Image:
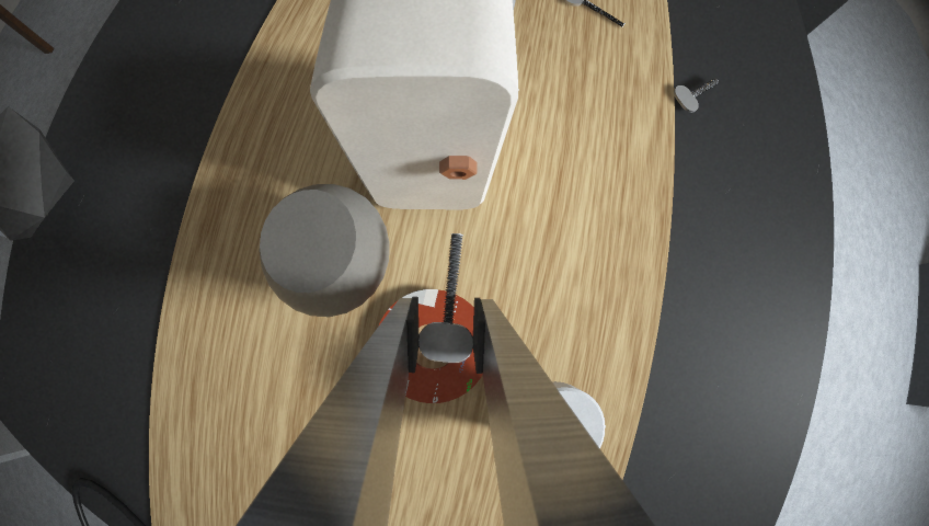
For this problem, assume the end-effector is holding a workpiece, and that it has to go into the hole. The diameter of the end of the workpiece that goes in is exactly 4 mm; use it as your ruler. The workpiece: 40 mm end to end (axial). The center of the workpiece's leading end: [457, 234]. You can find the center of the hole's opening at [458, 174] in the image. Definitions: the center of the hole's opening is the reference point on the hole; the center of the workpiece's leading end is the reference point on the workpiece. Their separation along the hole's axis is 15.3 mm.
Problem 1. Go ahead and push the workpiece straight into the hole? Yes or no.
No. Swing the workpiece's tail end 5.4° right, pivoting on its tip. Move the workpiece 12.8 mm to the near side. Then push it straight in.
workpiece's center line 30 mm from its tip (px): [447, 330]
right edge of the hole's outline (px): [466, 174]
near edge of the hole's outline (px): [458, 171]
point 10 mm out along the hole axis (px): [457, 207]
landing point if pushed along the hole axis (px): [457, 188]
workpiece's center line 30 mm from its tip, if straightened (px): [456, 330]
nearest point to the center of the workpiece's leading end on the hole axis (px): [457, 225]
